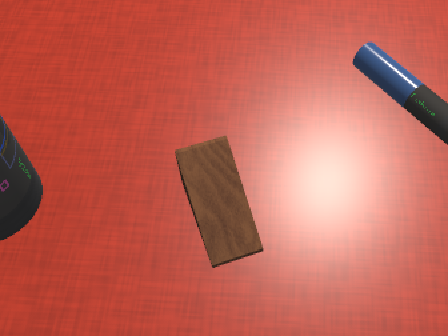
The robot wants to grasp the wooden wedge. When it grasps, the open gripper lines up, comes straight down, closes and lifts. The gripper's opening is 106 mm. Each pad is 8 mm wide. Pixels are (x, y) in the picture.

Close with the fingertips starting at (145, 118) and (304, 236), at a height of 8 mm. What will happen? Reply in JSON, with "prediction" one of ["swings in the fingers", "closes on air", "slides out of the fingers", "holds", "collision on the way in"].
{"prediction": "slides out of the fingers"}
